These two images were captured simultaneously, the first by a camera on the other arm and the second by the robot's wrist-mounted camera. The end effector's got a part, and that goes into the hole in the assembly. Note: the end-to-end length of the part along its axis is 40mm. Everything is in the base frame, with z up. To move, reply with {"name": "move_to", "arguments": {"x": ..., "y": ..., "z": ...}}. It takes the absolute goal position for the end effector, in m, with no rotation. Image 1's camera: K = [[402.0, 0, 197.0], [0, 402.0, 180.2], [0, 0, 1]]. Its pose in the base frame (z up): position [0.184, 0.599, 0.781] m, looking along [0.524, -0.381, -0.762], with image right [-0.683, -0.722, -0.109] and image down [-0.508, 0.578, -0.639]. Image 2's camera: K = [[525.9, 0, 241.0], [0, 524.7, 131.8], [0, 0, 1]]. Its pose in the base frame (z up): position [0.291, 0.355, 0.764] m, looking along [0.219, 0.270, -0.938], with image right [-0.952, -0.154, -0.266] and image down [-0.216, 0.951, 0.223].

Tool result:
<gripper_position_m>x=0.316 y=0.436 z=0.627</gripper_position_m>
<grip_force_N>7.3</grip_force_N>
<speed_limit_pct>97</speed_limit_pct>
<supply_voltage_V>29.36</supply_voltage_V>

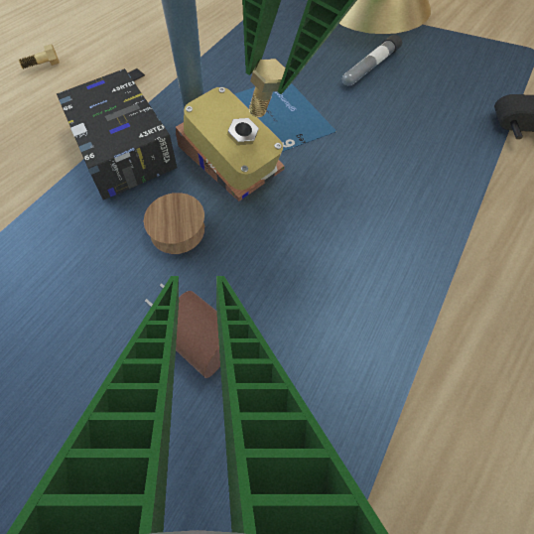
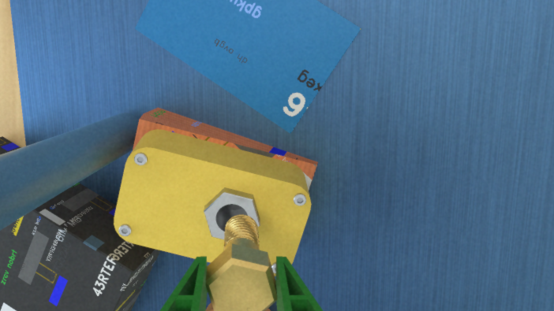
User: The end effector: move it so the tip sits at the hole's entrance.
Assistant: {"name": "move_to", "arguments": {"x": 0.324, "y": 0.442, "z": 0.609}}
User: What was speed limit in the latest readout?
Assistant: 97%
